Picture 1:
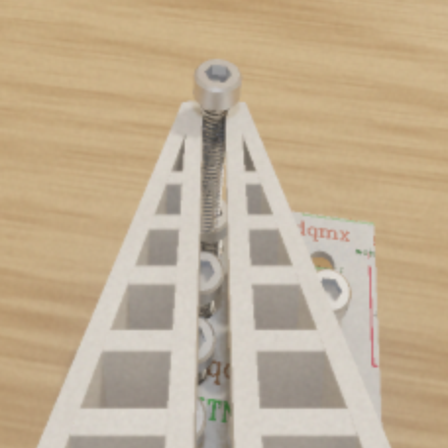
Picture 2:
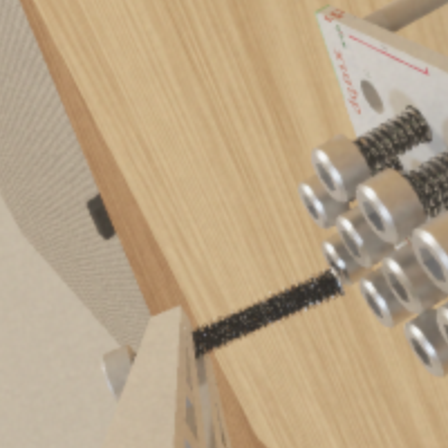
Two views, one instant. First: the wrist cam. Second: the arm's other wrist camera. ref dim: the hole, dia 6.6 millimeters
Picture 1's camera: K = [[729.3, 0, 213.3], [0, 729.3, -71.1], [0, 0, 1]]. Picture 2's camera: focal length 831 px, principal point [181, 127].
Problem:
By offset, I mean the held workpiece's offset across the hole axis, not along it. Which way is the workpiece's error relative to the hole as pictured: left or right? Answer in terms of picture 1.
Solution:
Left
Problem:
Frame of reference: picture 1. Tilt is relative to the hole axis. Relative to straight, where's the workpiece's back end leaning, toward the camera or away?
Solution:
It's leaning away from the camera.
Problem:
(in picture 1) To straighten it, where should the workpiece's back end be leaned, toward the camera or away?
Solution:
It should be leaned toward the camera.
